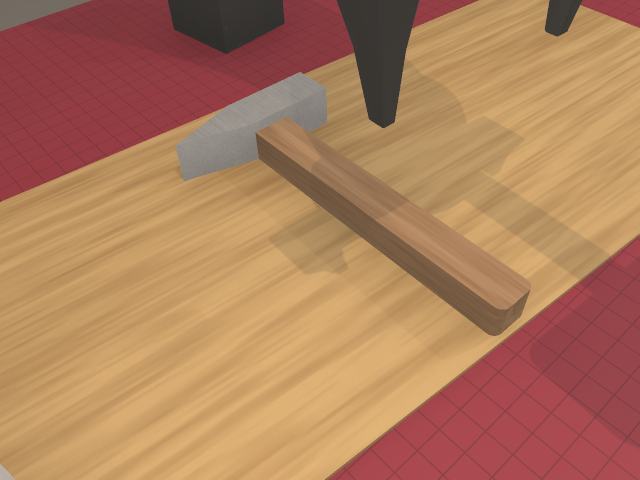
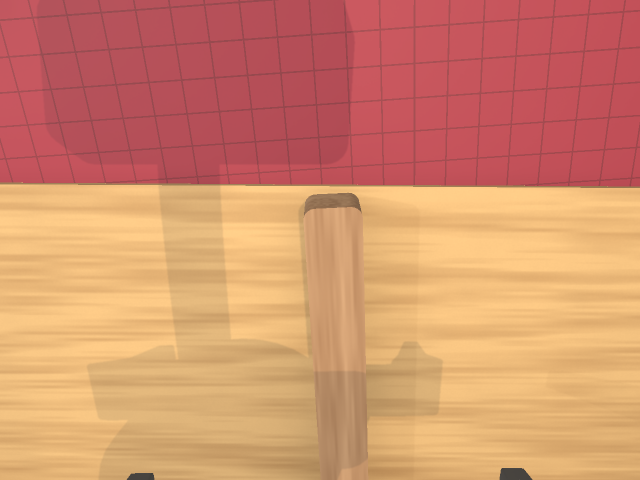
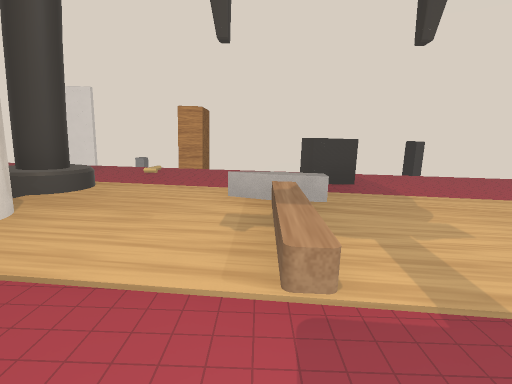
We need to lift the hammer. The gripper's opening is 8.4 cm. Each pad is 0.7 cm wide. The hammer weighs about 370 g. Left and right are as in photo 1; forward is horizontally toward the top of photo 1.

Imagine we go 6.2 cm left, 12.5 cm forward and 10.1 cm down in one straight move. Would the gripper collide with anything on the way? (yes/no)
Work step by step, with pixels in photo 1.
Path of the gripper's tip: (476, 73) to (311, 116)
Height above the table: 9.9 cm to -0.2 cm
After 14.0 cm, a finger hits the hammer at (273, 142).
Answer: yes
